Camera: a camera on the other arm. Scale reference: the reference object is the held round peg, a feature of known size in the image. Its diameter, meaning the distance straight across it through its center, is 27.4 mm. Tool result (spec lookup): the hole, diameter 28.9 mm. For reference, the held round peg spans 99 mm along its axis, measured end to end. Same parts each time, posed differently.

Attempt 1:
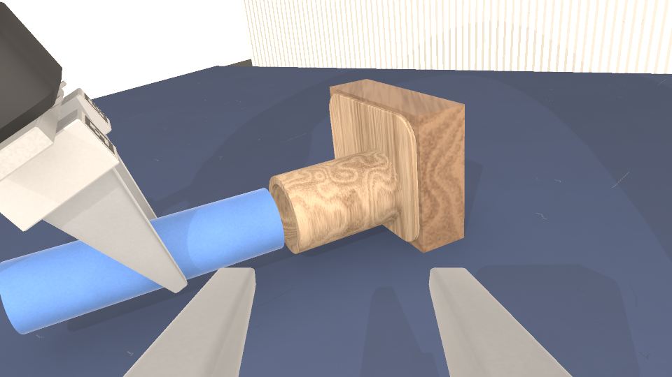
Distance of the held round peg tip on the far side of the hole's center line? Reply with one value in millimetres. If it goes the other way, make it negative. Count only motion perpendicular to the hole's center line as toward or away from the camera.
-0.2

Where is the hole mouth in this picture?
(283, 215)

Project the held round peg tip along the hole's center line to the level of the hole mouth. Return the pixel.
(283, 214)

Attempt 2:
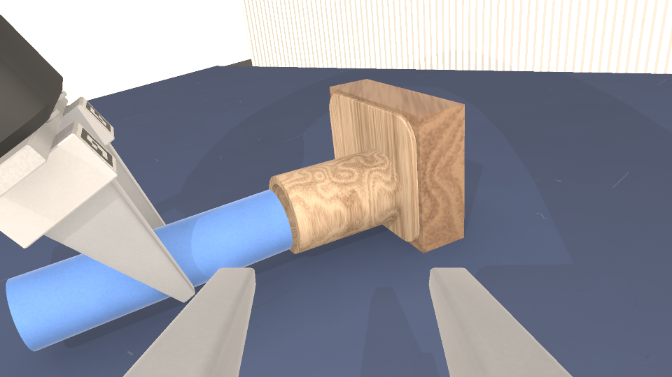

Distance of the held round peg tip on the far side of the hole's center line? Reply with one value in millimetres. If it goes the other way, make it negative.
-2.0

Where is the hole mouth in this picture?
(283, 215)

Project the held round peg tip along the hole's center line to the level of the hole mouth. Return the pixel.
(285, 217)

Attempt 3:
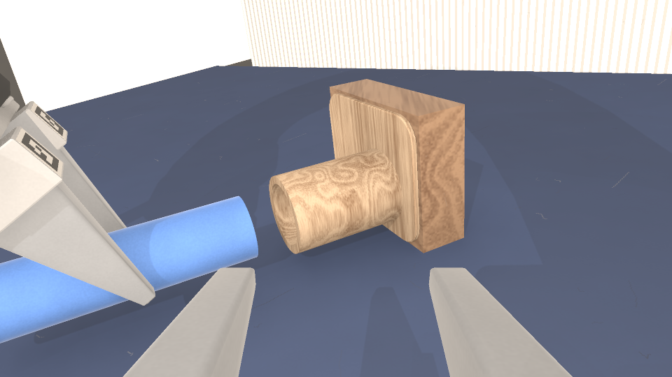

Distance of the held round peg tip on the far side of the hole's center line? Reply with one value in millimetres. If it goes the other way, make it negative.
0.0

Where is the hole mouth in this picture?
(283, 215)

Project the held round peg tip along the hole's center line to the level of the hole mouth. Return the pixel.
(283, 215)

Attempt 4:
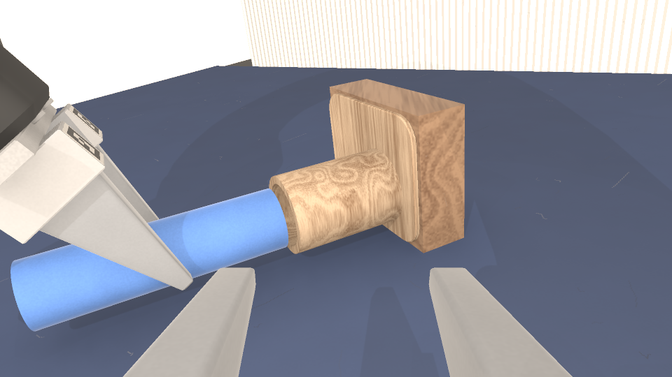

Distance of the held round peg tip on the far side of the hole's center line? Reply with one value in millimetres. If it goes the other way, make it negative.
3.8

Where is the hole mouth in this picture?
(283, 215)

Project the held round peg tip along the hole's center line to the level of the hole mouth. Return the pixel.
(282, 216)
